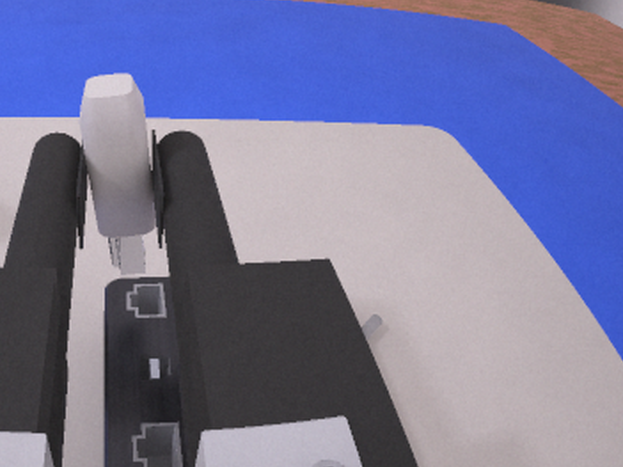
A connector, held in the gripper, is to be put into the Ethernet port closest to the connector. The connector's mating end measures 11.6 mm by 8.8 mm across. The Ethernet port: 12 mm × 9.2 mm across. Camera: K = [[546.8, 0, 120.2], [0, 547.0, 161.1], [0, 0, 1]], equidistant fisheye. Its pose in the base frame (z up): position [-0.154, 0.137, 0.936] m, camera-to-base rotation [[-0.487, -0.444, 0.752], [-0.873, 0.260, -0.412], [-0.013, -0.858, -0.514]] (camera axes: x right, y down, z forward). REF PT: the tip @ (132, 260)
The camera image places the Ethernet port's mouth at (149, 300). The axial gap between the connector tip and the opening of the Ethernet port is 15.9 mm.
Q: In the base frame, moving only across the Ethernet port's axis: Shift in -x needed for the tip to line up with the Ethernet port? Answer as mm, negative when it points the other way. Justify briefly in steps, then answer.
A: Move right ≈ 4.9 mm, along [-0.52, -0.85, 0.00]
Move away from the camera ≈ 0.3 mm, along [0.85, -0.52, 0.00]
x: 4.9 × -0.52 + 0.3 × 0.85 = -2.3 mm
Final answer: 2.3
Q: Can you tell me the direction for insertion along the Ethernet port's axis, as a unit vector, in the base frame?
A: [0.00, 0.00, -1.00]
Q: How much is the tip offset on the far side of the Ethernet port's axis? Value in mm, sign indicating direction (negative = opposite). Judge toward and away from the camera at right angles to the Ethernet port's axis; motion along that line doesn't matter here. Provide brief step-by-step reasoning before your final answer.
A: Tip at (132, 260), Ethernet port at (149, 300)
Gap along the axis ≈ 15.9 mm
Pushed straight in, it lands at (132, 300)
Its miss has a component of 0.7 px towards the camera
Scale that way ≈ 2.42 px/mm
Offset = 0.7 / 2.42 = 0.3 mm
Final answer: -0.3
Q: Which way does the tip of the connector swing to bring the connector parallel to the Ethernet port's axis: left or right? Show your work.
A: Tip at (132, 260)
50 mm back along its center line: (109, 92)
If it were straight, that would be at (132, 90)
The difference has a component of 22.8 px left
At about 4.45 px/mm, that's 22.8 / 4.45 = 5.1 mm
Its rear end leans asin(5.1 / 50) = 6° that way, so its tip points right
Final answer: left
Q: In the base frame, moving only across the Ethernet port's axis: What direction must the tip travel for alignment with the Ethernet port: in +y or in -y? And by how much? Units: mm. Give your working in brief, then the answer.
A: Move right ≈ 4.9 mm, along [-0.52, -0.85, 0.00]
Move away from the camera ≈ 0.3 mm, along [0.85, -0.52, 0.00]
y: 4.9 × -0.85 + 0.3 × -0.52 = -4.3 mm
Final answer: -y, 4.3 mm
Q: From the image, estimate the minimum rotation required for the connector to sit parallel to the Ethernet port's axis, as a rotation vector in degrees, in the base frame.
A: [5, -3, 0]
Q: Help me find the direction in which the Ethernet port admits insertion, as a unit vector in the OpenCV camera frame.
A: [0.01, 0.86, 0.51]
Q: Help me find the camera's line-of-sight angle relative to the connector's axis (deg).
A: 48°
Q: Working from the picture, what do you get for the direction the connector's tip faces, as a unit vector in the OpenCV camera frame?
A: [0.12, 0.85, 0.52]
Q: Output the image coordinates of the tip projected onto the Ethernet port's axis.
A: (150, 259)
